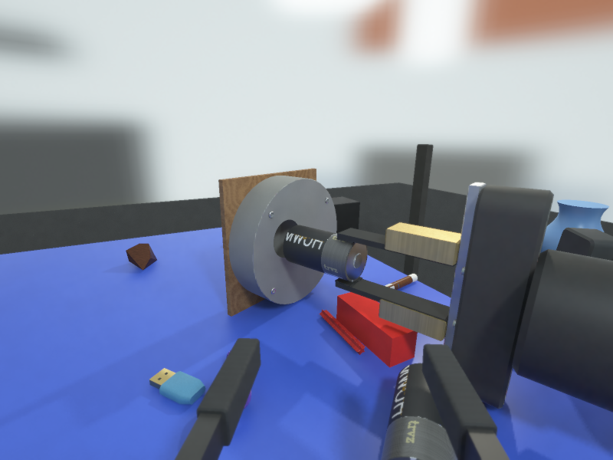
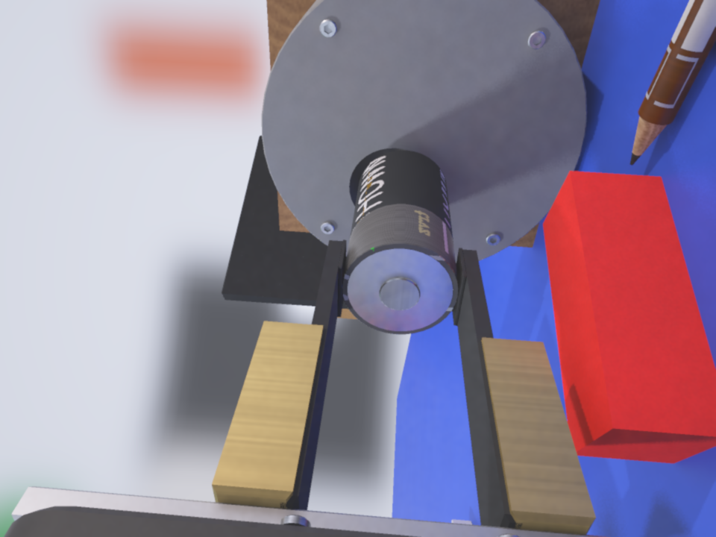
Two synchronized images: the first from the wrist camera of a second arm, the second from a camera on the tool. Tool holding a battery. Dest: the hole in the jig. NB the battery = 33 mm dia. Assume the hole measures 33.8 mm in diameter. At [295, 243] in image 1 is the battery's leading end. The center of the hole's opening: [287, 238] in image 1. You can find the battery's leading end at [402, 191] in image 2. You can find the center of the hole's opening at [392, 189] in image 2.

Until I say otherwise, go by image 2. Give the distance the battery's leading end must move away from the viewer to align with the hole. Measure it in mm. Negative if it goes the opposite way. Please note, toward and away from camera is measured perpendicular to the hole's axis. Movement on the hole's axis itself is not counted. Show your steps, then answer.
Image 2: tip at [402, 191], hole at [392, 189]
Image 1: tip at [295, 243], hole at [287, 238]
Let g be the gap along the axis, d the offset away from image 2's camera, and s the offset to the right in image 2
s ≈ 3.8 mm
In image 2 it looks 0.7 mm out along the axis: 0.46 g + 0.89 d - 0.02 s = 0.7
In image 1 it looks 8.3 mm out along the axis: 0.77 g - 0.57 d + 0.3 s = 8.3
Solving: g = 7.2 mm, d = -2.8 mm
=> 2.8

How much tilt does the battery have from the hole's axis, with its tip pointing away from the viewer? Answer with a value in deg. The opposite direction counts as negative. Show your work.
Tip at [402, 191]
50 mm back along its center line: [400, 269]
If it were straight, that would be at [401, 269]
The difference has a component of 0.4 px away from the viewer
At about 2.71 px/mm, that's 0.4 / 2.71 = 0.1 mm
Its tail end leans asin(0.1 / 50) = 0° that way
=> 0
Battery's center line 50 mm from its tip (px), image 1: [344, 257]
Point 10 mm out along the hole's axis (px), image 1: [295, 241]
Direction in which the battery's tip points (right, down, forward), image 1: [-0.77, -0.18, 0.61]
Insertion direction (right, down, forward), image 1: [-0.77, -0.19, 0.60]
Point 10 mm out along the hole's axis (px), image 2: [391, 201]
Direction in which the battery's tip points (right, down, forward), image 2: [0.08, -0.59, 0.81]
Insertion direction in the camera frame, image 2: [0.07, -0.58, 0.81]
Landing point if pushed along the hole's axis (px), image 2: [402, 182]
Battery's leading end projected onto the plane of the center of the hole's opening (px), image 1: [289, 241]
